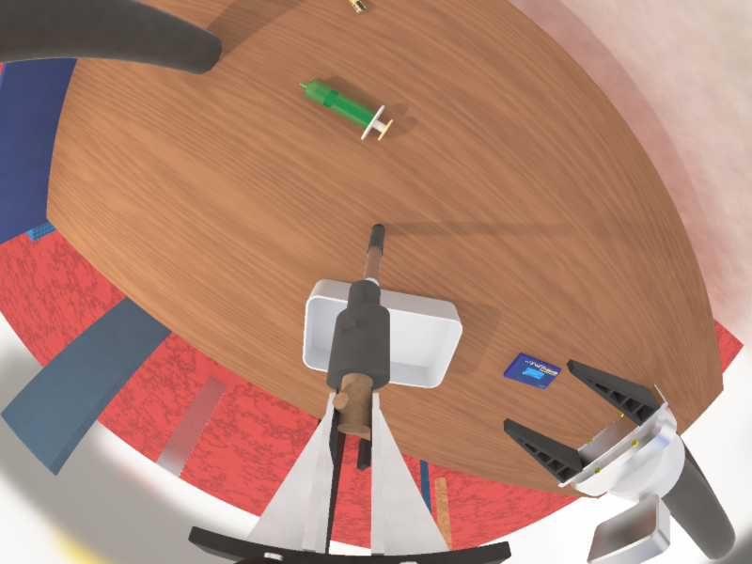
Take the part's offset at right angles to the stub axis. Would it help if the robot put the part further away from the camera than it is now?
Yes

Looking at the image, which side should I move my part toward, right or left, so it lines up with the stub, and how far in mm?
Right, 3 mm

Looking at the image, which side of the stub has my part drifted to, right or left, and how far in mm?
Left, 3 mm

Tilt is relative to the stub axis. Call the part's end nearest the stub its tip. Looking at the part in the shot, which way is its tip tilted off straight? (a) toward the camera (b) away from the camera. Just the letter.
a

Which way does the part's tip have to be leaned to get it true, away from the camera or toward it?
Away

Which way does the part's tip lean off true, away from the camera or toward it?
Toward

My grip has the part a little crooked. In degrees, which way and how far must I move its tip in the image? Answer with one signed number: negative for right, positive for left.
-3.2°

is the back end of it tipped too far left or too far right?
right
